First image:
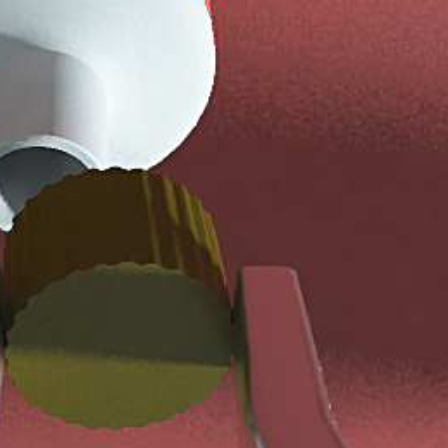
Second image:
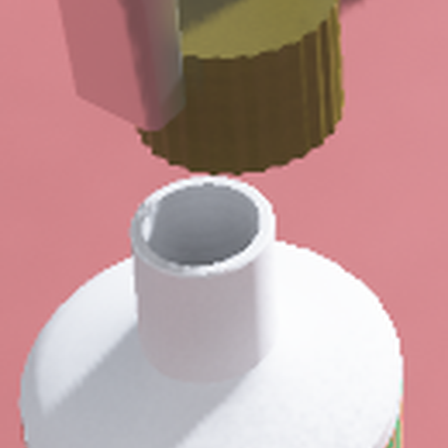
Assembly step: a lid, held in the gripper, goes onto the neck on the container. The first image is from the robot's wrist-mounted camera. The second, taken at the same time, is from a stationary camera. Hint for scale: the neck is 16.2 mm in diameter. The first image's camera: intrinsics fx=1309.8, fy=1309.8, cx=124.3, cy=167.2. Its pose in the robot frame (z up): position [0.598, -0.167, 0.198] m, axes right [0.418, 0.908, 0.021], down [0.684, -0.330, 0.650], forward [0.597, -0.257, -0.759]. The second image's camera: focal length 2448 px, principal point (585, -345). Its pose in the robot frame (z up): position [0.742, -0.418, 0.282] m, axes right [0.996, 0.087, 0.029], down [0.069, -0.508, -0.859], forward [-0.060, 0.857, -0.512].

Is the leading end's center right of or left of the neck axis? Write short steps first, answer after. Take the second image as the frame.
Leading end at (240, 110), neck at (202, 224)
Gap along the axis ≈ 10.7 mm
Pushed straight on, it lands at (244, 180)
Its miss has a component of 44.7 px right
Scale that way ≈ 8.84 px/mm
Offset = 44.7 / 8.84 = 5.1 mm
So: right
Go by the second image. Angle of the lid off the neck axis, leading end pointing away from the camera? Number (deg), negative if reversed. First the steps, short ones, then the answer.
Leading end at (240, 110)
10 mm back along its center line: (234, 37)
If it were straight, that would be at (236, 41)
The difference has a component of 5.0 px away from the camera
At about 5.75 px/mm, that's 5.0 / 5.75 = 0.9 mm
Its back end leans asin(0.9 / 10) = 5° that way, so its leading end points toward the camera
So: -5
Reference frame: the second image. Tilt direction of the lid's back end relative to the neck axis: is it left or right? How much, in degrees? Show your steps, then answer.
Leading end at (240, 110)
10 mm back along its center line: (234, 37)
If it were straight, that would be at (236, 41)
The difference has a component of 1.2 px left
At about 9.05 px/mm, that's 1.2 / 9.05 = 0.1 mm
Its back end leans asin(0.1 / 10) = 1° that way, so its leading end points right
So: left, 1°
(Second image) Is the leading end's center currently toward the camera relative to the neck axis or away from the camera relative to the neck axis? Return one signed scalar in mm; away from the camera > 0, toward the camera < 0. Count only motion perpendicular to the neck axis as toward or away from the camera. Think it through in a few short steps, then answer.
The second image: leading end at (240, 110), neck at (202, 224)
The first image: leading end at (110, 251), neck at (39, 190)
Let g be the gap along the axis, d the offset away from the second image's camera, and s the offset to the right in the second image
s ≈ 5.1 mm
In the second image it looks 12.1 mm out along the axis: 0.72 g + 0.69 d - 0.01 s = 12.1
In the first image it looks 6.5 mm out along the axis: 0.66 g - 0.52 d + 0.54 s = 6.5
Solving: g = 10.7 mm, d = 6.4 mm
So: 6.4
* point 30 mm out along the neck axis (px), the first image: (30, 389)
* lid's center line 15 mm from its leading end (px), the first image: (120, 347)
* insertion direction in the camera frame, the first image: [-0.02, -0.65, 0.76]
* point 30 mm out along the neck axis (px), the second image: (187, 16)
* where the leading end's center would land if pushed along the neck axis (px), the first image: (109, 188)
